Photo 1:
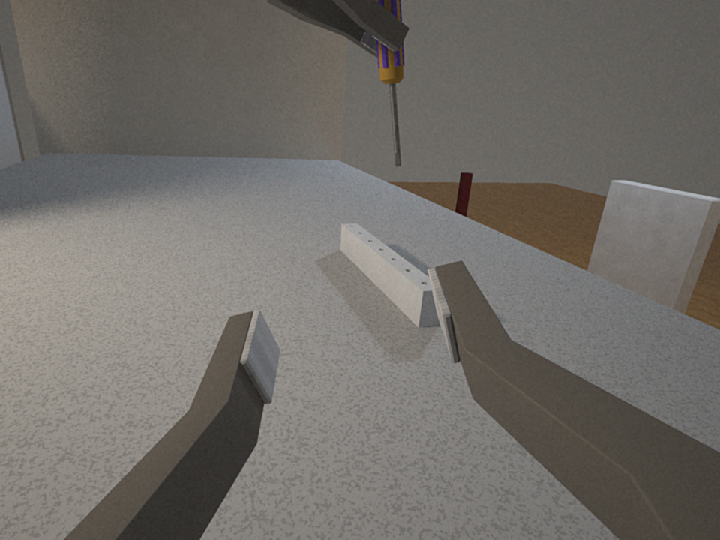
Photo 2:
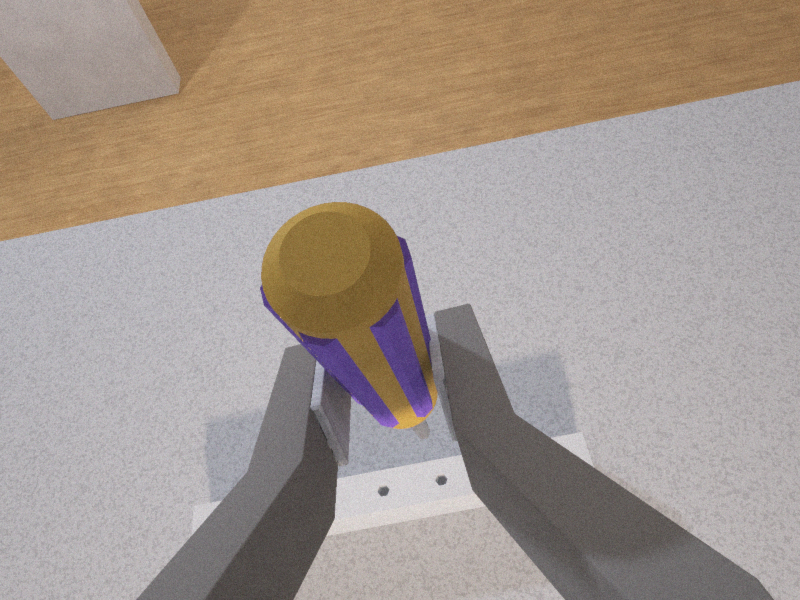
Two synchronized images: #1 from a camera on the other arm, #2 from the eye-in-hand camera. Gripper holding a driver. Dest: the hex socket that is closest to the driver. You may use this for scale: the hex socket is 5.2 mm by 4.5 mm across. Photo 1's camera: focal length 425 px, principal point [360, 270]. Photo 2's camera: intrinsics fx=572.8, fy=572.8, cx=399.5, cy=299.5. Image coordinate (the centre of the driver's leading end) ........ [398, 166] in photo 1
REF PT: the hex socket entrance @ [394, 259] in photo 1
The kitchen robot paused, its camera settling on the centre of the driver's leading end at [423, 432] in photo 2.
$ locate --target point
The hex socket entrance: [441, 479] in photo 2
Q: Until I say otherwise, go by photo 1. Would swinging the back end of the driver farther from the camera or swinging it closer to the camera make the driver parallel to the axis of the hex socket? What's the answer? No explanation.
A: Farther
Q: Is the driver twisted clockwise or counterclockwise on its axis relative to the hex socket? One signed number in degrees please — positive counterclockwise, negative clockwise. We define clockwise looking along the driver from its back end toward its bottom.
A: 0
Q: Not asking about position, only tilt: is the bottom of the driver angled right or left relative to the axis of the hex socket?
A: Right
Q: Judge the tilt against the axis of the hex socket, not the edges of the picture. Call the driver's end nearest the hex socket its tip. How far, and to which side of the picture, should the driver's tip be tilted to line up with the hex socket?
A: 9° to the left
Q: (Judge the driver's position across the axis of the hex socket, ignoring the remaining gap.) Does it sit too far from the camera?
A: No.
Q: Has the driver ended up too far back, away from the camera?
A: No
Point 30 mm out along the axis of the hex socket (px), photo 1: [398, 222]
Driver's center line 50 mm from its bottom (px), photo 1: [393, 92]
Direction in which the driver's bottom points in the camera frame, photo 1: [0.11, 0.91, 0.41]
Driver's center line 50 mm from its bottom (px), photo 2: [405, 399]
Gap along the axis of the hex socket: 72.1 mm
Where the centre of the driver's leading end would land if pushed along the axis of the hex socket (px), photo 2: [442, 489]
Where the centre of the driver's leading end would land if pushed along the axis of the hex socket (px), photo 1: [389, 259]
